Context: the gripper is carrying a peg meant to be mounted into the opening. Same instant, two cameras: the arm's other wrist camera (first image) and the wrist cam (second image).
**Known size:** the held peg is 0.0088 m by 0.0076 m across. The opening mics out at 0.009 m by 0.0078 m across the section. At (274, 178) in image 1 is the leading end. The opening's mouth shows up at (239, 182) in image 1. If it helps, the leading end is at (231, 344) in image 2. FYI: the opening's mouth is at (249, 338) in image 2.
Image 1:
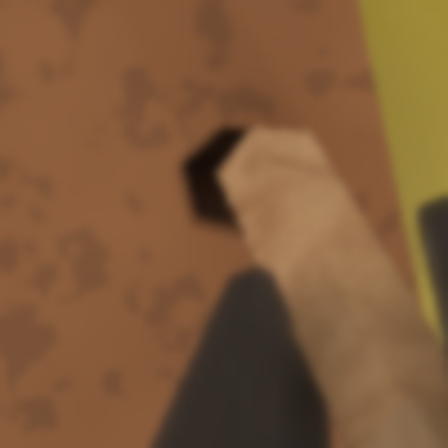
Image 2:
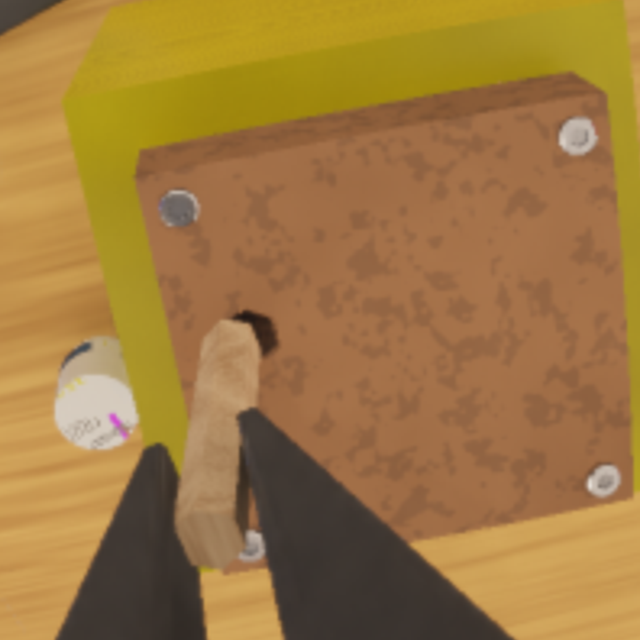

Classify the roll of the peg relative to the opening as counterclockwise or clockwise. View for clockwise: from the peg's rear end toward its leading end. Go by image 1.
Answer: Counterclockwise
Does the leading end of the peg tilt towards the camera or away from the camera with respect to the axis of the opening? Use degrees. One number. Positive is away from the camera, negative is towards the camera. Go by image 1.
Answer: 2
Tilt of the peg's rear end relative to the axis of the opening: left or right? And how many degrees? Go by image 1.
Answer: Right, 5 degrees
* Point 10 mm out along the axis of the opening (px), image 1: (249, 231)
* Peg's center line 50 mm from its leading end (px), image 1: (421, 446)
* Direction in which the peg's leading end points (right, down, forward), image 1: [-0.13, -0.27, 0.95]
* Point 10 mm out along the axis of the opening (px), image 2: (251, 364)
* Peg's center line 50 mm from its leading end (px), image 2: (210, 529)
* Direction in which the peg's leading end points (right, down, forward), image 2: [0.13, -0.43, 0.89]
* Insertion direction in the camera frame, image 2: [0.06, -0.39, 0.92]
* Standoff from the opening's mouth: 0.9 mm
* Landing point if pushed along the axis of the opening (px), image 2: (231, 341)
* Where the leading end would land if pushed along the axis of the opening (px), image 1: (273, 173)
